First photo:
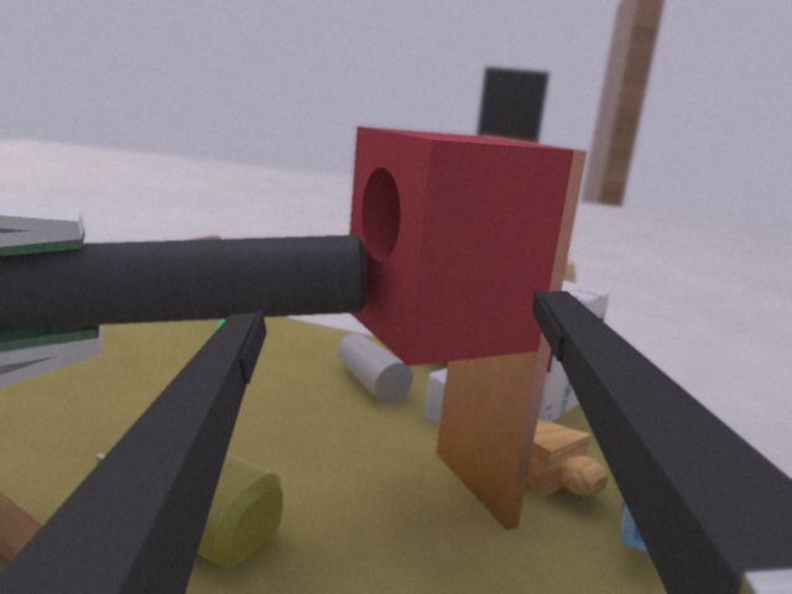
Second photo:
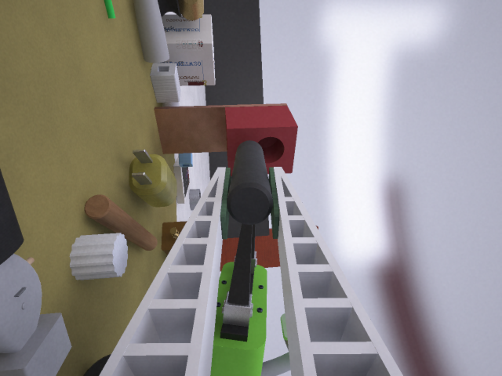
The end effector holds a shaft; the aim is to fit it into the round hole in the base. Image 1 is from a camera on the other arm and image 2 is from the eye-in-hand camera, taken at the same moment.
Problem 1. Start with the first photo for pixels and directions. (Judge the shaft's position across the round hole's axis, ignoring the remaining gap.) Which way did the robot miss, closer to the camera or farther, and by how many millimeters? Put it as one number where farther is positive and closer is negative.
+4 mm

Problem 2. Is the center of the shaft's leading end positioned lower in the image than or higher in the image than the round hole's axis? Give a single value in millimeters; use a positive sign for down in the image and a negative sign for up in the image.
+15

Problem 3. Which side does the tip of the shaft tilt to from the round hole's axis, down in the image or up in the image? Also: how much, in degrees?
1° up
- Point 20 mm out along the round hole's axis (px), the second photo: (273, 164)
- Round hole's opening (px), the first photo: (379, 214)
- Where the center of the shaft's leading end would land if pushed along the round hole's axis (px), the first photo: (374, 273)
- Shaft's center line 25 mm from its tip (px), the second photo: (249, 161)
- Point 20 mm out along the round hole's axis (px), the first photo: (304, 213)
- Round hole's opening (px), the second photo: (269, 150)
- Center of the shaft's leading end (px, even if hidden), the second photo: (249, 153)
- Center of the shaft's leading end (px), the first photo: (364, 273)

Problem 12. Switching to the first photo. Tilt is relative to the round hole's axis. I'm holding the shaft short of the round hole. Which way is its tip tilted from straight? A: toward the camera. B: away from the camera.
A

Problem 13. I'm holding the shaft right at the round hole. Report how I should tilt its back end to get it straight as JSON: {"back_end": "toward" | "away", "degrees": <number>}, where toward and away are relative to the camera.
{"back_end": "toward", "degrees": 19}
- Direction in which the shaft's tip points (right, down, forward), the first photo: [0.99, -0.04, 0.12]
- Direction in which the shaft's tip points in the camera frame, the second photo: [-0.01, -0.34, 0.94]
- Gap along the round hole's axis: 3 mm
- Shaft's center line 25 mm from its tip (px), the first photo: (266, 277)
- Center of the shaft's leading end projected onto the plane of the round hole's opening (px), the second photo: (249, 151)

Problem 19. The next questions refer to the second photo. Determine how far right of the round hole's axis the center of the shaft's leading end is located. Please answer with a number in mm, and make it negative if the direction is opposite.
-15

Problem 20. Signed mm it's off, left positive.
15 mm
